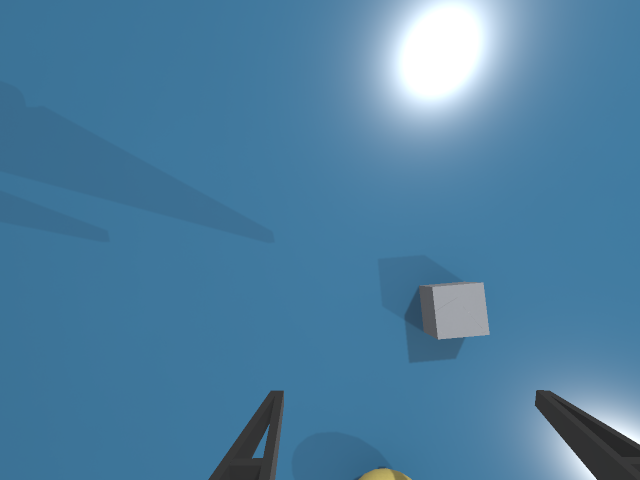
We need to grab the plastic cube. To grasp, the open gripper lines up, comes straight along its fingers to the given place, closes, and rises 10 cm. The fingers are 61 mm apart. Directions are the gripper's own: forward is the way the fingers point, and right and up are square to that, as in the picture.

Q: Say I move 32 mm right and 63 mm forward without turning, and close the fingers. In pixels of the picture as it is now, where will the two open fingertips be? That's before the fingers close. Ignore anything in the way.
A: [378, 309] and [531, 309]

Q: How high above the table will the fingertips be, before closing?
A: 17 mm

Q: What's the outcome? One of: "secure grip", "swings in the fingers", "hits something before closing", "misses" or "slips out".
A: secure grip

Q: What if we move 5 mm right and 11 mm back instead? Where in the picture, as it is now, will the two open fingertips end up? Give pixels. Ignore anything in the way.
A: [303, 426] and [585, 425]

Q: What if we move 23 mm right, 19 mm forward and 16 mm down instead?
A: [367, 413] and [572, 412]

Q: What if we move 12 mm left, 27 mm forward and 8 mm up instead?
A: [251, 322] and [451, 322]
